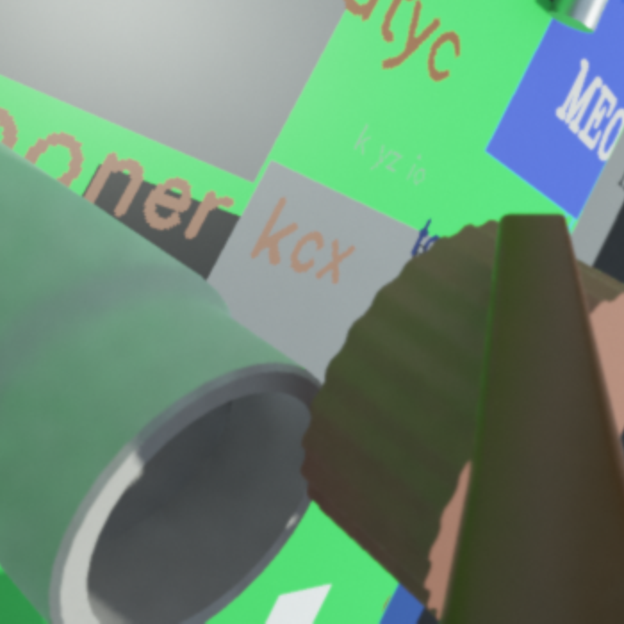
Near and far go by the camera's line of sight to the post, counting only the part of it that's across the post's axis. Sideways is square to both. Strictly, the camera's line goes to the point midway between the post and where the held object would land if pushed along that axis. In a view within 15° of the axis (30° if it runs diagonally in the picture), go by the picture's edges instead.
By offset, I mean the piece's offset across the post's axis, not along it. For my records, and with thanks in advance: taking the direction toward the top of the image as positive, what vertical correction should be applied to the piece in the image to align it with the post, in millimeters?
-25.7 mm
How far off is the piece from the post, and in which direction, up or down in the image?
25.7 mm up
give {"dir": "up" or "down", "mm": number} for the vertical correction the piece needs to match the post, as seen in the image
{"dir": "down", "mm": 25.7}
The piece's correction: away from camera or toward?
Toward the camera.
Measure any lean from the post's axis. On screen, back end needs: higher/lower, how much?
Higher, 3.2°
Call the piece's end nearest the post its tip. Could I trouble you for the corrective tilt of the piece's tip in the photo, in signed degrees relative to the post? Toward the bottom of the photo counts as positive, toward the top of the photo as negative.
+3.2°
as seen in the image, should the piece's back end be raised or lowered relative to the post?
it should be raised.
